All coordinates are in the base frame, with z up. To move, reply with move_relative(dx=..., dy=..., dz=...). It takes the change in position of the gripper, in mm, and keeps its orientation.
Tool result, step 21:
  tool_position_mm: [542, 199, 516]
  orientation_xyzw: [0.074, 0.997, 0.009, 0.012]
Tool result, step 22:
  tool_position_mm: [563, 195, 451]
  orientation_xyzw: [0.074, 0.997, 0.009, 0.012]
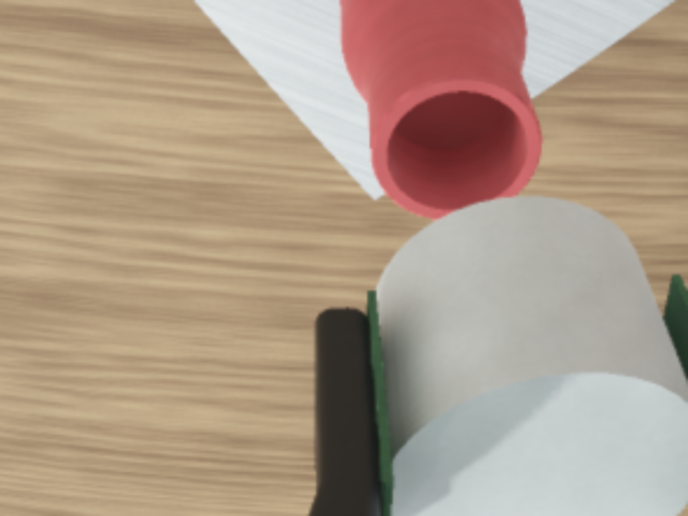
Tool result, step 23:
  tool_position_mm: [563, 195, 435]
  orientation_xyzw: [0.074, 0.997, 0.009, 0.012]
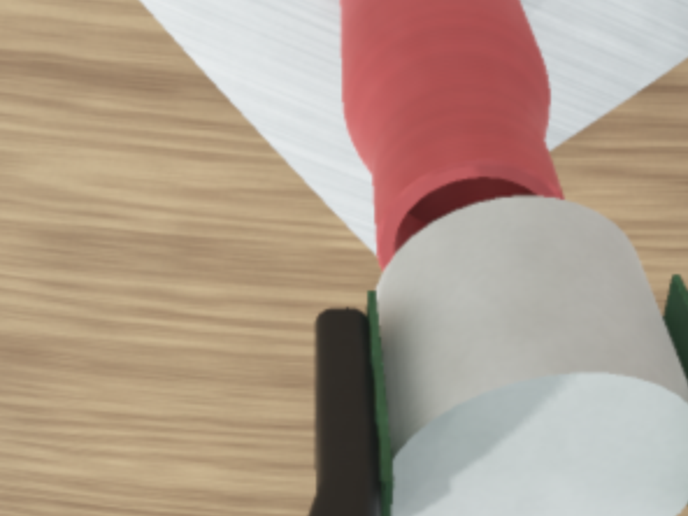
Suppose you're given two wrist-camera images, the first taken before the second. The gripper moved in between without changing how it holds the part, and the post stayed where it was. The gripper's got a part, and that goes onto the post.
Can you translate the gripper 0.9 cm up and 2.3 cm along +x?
move_relative(dx=23, dy=0, dz=9)
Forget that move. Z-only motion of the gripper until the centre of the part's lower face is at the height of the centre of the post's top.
move_relative(dx=0, dy=0, dz=-11)
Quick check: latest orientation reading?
[0.074, 0.997, 0.009, 0.012]
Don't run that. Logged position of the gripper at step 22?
[563, 195, 451]
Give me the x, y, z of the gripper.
[563, 195, 435]
